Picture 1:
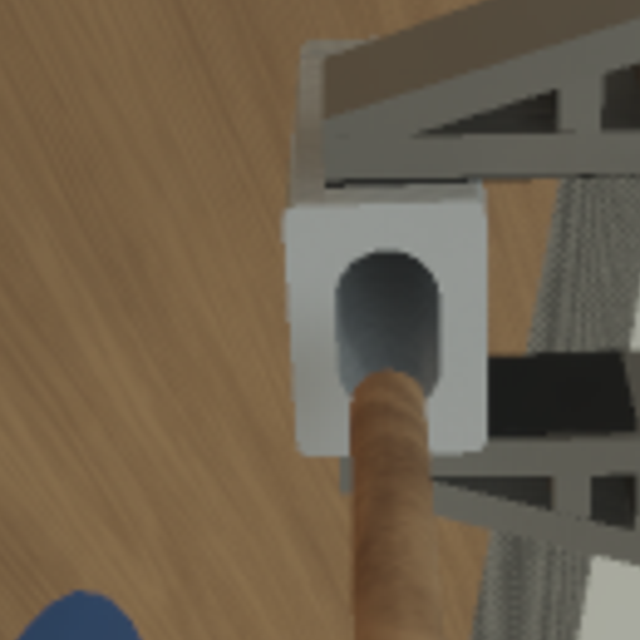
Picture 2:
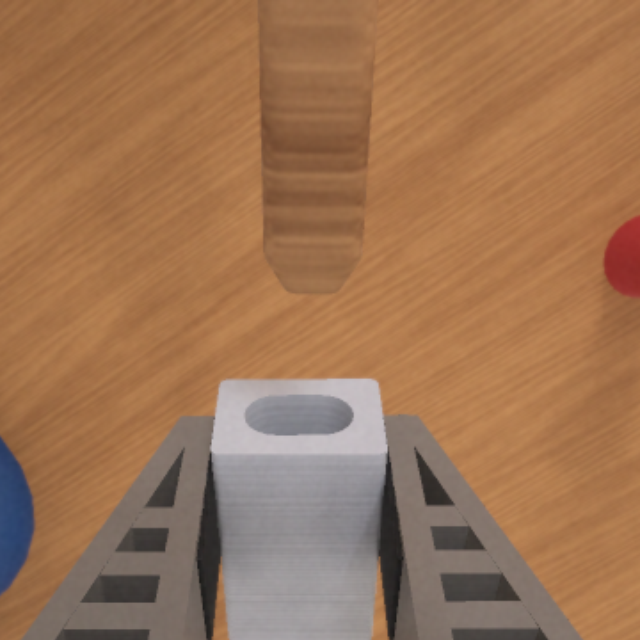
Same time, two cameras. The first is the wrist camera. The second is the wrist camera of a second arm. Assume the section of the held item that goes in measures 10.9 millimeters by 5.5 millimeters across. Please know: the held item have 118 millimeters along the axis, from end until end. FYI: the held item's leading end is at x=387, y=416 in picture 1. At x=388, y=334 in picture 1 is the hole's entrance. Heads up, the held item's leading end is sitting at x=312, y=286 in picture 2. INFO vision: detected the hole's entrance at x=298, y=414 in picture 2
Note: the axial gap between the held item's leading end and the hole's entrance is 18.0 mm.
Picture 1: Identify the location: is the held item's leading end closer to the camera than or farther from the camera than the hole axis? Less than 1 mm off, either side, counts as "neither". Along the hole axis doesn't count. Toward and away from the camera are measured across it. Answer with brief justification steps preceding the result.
Picture 1: leading end at x=387, y=416, hole at x=388, y=334
Picture 2: leading end at x=312, y=286, hole at x=298, y=414
Let g be the gap along the axis, d the offset away from picture 1's camera, and s the offset to the right in picture 1
s ≈ 0.0 mm
In picture 1 it looks 5.9 mm out along the axis: 0.41 g + 0.91 d = 5.9
In picture 2 it looks 14.4 mm out along the axis: 0.8 g + 0.02 d - 0.6 s = 14.4
Solving: g = 18.0 mm, d = -1.6 mm
Final answer: closer
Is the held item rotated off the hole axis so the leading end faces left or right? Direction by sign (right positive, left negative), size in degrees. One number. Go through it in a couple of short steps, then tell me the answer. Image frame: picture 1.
Leading end at x=387, y=416
20 mm back along its center line: x=393, y=548
If it were straight, that would be at x=387, y=552
The difference has a component of 6.2 px right
At about 14.94 px/mm, that's 6.2 / 14.94 = 0.4 mm
Its rear end leans asin(0.4 / 20) = 1° that way, so its leading end points left
Final answer: -1
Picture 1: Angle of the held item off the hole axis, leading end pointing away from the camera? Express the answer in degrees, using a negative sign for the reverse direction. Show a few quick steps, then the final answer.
Leading end at x=387, y=416
20 mm back along its center line: x=393, y=548
If it were straight, that would be at x=387, y=552
The difference has a component of 3.3 px closer to the camera
At about 13.29 px/mm, that's 3.3 / 13.29 = 0.2 mm
Its rear end leans asin(0.2 / 20) = 1° that way, so its leading end points farther from the camera
Final answer: 1
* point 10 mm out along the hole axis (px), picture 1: x=388, y=388
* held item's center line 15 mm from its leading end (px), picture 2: x=314, y=155
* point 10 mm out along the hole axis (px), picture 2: x=298, y=347
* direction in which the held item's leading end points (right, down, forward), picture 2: [0.00, 0.78, 0.63]
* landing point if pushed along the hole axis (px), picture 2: x=311, y=414
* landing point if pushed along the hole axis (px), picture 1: x=387, y=315
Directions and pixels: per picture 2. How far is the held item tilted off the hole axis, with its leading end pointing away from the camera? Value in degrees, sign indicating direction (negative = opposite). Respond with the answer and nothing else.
1
